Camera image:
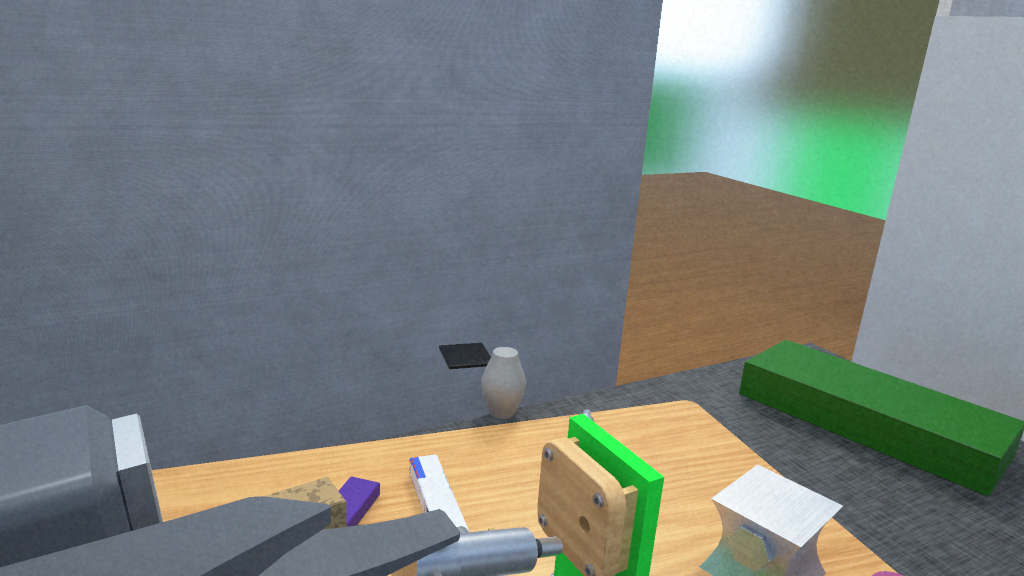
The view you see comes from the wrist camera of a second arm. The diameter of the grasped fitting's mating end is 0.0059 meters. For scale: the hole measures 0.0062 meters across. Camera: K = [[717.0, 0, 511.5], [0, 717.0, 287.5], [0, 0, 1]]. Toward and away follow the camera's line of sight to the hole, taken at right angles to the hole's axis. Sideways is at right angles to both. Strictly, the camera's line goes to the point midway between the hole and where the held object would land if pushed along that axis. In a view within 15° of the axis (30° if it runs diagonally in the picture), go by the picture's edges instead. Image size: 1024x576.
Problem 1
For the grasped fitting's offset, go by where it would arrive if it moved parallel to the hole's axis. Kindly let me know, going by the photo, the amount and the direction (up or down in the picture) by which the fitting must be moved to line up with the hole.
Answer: Up, 3.4 mm
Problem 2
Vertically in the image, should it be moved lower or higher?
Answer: Higher
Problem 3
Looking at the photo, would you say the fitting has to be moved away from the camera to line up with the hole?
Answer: Yes
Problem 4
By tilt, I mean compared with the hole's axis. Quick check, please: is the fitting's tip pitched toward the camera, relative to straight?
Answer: No
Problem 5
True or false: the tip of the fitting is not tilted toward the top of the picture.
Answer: True
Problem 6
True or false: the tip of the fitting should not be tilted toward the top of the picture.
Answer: False
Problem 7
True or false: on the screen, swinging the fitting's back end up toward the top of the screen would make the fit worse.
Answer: True
